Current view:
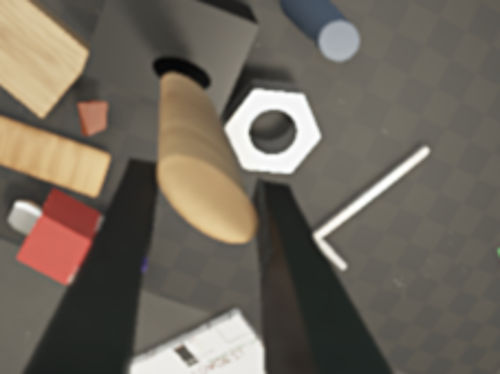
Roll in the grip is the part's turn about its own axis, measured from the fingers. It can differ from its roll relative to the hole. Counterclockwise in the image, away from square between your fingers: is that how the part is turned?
No
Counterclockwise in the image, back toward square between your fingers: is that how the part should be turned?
Yes
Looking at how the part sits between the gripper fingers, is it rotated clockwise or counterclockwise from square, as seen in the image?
Clockwise
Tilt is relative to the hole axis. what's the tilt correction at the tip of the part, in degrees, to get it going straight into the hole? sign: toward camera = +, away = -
+7°
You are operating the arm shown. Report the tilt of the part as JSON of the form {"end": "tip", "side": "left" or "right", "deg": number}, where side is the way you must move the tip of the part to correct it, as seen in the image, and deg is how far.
{"end": "tip", "side": "right", "deg": 3}
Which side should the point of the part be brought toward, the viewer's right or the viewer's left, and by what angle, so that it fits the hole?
The viewer's right, 3°
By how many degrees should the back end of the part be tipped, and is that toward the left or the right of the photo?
3°, toward the left.
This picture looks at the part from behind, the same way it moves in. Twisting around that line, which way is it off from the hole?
Clockwise.
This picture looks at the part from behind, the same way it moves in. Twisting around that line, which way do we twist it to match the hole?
Counterclockwise.
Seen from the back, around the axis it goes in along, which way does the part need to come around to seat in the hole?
Counterclockwise
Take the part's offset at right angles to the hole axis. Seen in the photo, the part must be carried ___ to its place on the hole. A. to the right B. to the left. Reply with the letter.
B
